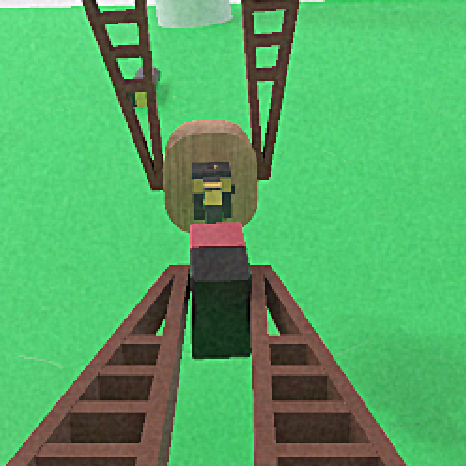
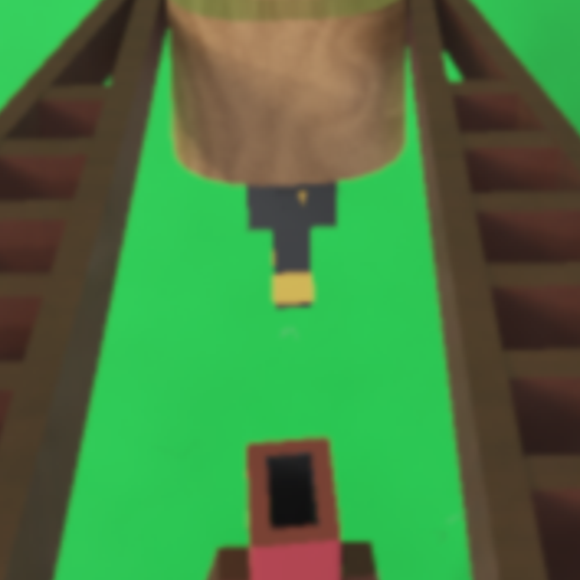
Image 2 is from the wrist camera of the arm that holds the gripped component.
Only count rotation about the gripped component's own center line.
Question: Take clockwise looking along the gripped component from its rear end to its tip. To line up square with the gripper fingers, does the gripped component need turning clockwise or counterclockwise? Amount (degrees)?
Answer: 3.3° clockwise
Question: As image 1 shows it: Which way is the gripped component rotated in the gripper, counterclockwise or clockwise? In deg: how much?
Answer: 3.3° clockwise
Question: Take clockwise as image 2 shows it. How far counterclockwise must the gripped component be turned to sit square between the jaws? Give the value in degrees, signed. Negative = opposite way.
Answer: -3.3
